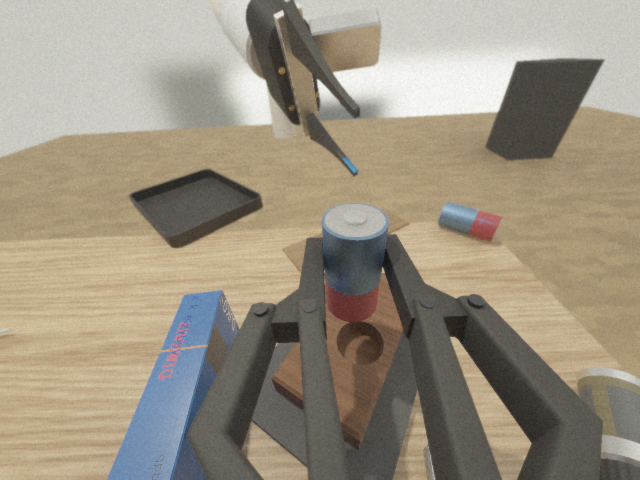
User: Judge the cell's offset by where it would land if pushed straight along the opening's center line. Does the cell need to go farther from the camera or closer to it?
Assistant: Closer to the camera, by 4 mm.
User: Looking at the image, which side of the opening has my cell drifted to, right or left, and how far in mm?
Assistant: Left, 6 mm
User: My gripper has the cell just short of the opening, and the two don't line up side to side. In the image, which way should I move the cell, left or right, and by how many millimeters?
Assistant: Right, 6 mm
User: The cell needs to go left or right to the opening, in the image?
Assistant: Right
